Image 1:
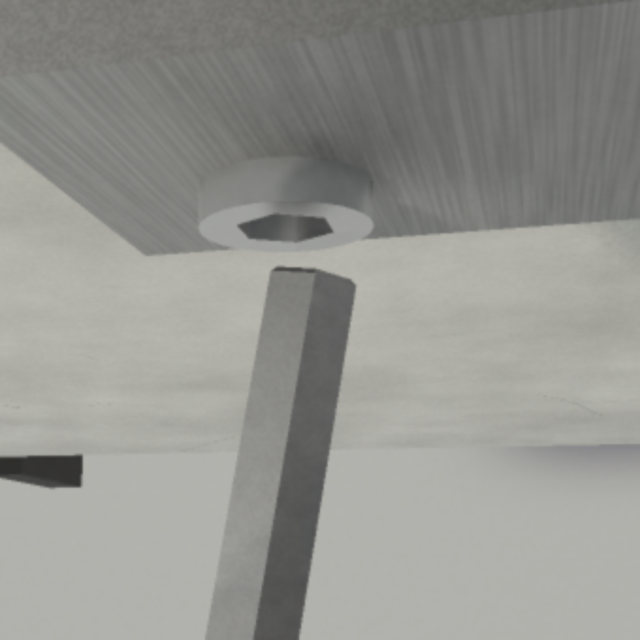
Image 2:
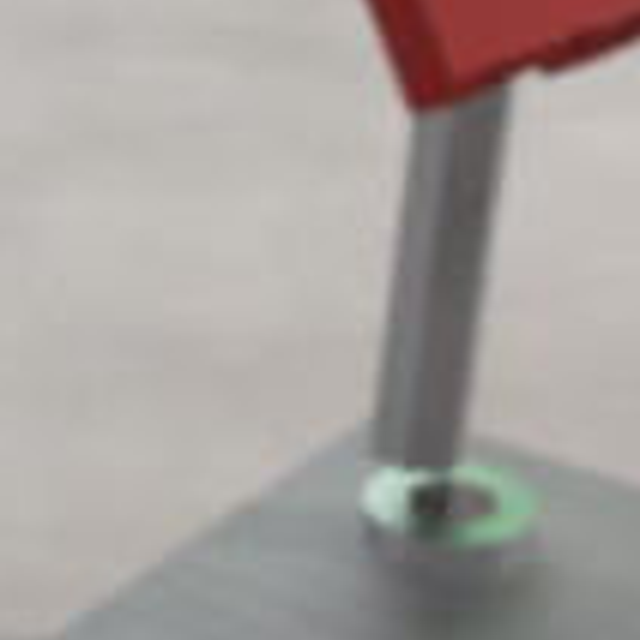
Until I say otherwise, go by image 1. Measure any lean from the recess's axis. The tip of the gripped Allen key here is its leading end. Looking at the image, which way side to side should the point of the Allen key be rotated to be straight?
Left

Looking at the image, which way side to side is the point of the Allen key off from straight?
Right

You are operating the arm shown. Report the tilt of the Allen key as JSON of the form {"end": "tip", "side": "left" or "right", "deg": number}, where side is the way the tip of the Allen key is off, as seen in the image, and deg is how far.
{"end": "tip", "side": "right", "deg": 10}

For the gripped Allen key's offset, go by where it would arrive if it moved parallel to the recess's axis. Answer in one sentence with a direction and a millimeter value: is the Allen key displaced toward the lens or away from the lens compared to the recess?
It is displaced 2 mm away from the lens.

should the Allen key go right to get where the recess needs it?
no

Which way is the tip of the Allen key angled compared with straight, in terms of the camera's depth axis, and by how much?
Toward the camera, 2°

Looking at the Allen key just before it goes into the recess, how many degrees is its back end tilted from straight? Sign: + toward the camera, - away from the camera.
-2°
